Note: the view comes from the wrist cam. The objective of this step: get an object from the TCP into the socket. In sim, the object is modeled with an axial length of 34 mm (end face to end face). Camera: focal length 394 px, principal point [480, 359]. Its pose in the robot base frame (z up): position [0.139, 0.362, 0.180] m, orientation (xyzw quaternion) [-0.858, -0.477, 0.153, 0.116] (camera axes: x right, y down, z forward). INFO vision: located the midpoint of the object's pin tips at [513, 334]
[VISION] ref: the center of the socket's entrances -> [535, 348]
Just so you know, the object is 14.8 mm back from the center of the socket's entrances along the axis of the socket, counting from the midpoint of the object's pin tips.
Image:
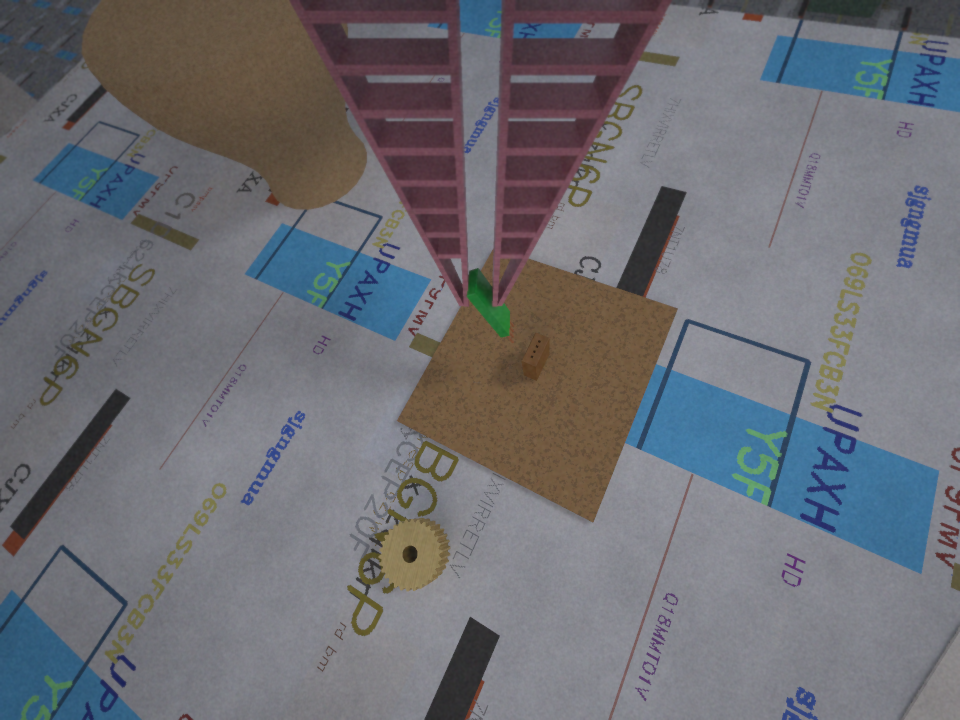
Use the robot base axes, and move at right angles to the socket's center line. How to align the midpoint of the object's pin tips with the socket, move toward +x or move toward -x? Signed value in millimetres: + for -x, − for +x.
-4.9
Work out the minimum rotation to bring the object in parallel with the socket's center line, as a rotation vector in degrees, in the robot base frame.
[-11, 18, 0]
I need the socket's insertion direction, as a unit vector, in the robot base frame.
[0.00, 0.00, -1.00]
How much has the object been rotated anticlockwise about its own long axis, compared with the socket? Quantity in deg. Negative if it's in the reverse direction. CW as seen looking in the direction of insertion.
27
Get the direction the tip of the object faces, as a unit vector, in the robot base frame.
[0.31, 0.19, -0.93]
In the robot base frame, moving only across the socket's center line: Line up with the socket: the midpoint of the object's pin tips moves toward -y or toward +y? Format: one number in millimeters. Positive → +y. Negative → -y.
6.8
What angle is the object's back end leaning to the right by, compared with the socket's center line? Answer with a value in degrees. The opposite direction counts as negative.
-18
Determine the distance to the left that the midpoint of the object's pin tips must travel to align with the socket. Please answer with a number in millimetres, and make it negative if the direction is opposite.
-8.3
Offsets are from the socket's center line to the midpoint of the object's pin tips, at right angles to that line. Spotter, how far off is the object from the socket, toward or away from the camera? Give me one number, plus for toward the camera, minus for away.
-1.5 mm
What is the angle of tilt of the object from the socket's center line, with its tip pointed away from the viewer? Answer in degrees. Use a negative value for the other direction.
-12
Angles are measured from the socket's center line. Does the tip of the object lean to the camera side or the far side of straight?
It leans to the camera side, by 12°.
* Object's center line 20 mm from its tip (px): [490, 305]
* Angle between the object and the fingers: 28°
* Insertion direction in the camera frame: [0.15, 0.34, 0.93]
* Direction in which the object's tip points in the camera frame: [0.46, 0.46, 0.75]
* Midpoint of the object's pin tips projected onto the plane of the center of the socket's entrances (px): [515, 348]
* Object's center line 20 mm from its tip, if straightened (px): [508, 310]
